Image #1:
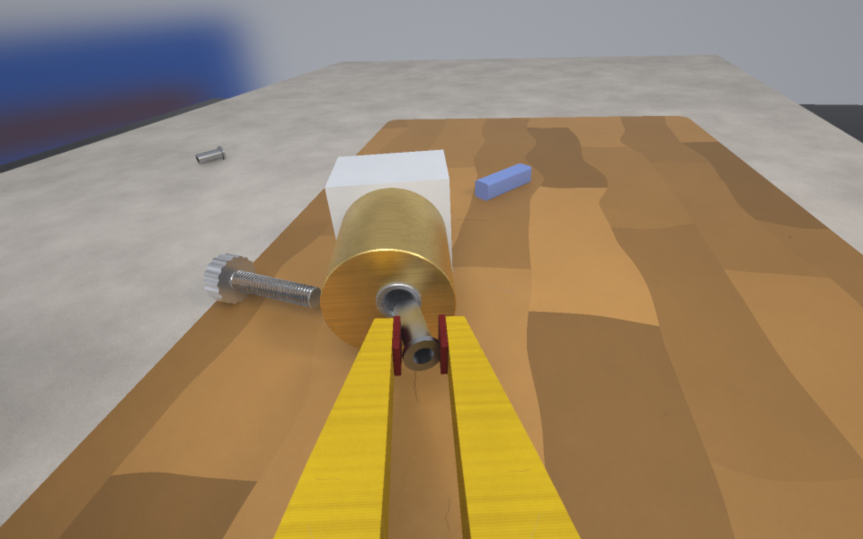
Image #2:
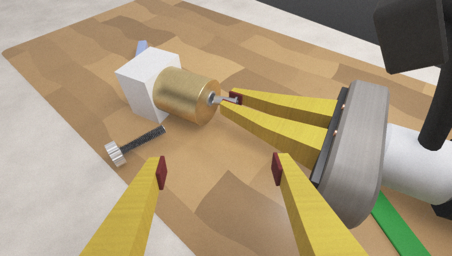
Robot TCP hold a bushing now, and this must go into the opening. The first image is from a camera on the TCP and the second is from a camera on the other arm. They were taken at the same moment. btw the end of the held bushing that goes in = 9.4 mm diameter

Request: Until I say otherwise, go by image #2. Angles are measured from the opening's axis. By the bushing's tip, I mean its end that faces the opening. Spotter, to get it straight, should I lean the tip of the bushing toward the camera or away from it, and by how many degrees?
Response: Away from the camera, 8.9°
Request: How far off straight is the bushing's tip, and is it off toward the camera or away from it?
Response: 8.9°, toward the camera
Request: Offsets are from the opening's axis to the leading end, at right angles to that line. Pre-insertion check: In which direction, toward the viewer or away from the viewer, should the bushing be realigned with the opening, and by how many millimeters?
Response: Toward the viewer, 4 mm
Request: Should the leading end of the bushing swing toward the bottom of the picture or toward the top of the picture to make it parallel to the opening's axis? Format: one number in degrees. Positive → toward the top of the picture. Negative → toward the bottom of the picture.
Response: 10.1
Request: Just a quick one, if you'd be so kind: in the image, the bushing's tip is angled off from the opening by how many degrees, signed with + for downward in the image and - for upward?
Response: +10.1°
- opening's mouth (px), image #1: (398, 302)
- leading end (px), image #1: (406, 310)
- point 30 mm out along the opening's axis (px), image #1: (396, 367)
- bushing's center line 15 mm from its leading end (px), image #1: (416, 337)
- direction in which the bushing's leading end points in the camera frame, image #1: [-0.27, -0.52, 0.81]
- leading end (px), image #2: (214, 99)
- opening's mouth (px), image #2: (212, 99)
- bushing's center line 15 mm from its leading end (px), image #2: (228, 101)
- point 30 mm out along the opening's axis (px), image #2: (238, 108)
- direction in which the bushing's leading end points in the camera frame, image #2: [-0.96, -0.17, 0.21]
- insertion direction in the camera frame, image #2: [-0.88, -0.34, 0.34]
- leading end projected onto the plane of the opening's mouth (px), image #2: (213, 99)
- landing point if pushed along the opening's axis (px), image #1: (406, 308)
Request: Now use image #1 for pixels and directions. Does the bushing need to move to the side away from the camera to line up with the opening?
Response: No
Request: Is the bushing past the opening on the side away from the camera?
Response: Yes
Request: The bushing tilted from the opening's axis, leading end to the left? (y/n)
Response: yes
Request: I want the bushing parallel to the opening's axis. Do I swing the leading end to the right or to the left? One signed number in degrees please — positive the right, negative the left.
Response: 13.3
